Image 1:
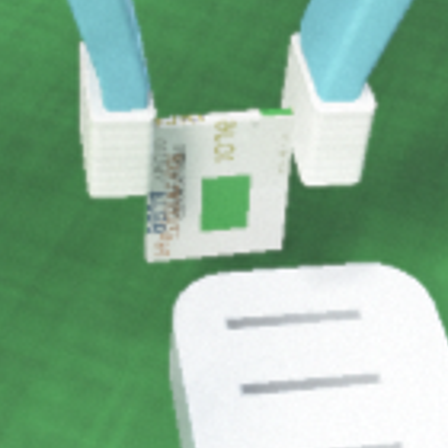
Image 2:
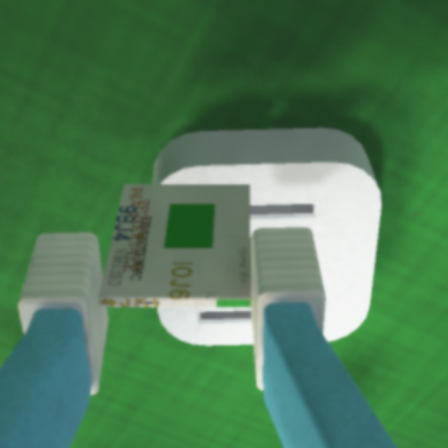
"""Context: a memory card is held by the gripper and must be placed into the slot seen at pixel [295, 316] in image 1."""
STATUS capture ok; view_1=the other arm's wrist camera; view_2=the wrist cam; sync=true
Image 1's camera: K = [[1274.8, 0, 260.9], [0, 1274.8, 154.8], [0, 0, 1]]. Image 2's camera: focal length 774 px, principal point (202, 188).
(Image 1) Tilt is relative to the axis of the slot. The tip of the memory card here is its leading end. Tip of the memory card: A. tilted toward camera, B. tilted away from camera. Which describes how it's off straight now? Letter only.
B
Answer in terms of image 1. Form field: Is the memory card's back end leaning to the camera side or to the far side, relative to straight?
The back end leans 2° to the camera side.
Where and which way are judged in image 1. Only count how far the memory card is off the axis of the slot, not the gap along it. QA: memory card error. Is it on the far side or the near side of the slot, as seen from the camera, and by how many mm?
Far side, 6 mm
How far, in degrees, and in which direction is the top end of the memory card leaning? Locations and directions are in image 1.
2° to the left
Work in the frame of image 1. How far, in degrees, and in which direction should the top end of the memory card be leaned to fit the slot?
2° to the right
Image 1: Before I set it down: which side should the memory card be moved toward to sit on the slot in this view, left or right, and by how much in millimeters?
Right, 16 millimeters
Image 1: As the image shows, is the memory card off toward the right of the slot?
No
